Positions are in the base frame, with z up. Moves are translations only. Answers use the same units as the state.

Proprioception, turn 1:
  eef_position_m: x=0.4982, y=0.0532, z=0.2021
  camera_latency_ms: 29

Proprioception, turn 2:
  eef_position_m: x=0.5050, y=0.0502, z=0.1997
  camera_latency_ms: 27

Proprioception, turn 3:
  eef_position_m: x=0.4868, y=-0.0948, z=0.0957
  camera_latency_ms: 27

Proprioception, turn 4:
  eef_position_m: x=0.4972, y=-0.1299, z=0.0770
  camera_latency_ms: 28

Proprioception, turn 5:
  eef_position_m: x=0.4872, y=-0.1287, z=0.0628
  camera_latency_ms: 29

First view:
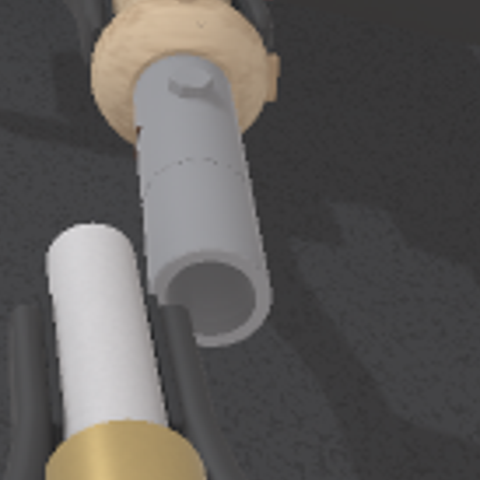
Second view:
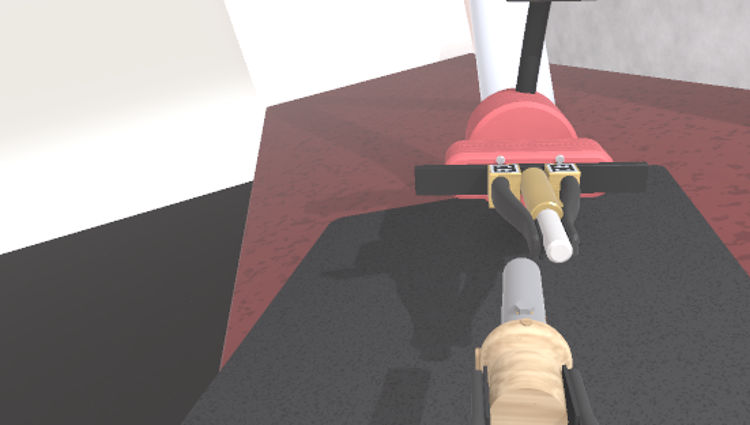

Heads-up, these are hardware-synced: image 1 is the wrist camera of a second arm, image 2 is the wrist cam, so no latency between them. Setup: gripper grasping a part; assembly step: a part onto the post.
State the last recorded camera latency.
29 ms

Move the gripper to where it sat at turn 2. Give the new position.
x=0.5050, y=0.0502, z=0.1997
